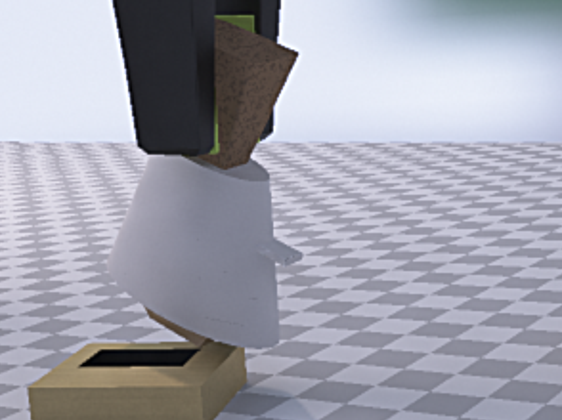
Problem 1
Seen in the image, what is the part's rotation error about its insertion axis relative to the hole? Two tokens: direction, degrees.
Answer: clockwise 26
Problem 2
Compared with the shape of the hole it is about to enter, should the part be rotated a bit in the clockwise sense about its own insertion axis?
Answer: No
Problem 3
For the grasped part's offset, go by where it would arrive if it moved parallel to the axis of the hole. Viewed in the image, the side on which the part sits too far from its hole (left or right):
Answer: Right
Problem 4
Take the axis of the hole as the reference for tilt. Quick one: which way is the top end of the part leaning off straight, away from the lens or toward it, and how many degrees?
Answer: Toward the lens, 17°
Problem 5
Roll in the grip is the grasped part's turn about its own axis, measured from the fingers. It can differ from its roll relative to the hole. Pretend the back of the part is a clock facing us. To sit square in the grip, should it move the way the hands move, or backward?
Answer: It should move backward, 8°.
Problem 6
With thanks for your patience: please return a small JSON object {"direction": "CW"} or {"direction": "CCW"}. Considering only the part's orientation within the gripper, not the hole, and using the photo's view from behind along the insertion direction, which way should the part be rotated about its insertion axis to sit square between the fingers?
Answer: {"direction": "CCW"}
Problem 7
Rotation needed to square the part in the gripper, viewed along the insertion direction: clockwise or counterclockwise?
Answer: Counterclockwise
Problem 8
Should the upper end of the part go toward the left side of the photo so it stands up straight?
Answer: Yes
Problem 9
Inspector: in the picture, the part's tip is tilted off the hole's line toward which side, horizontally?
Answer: Left
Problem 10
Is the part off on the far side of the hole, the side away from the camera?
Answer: Yes
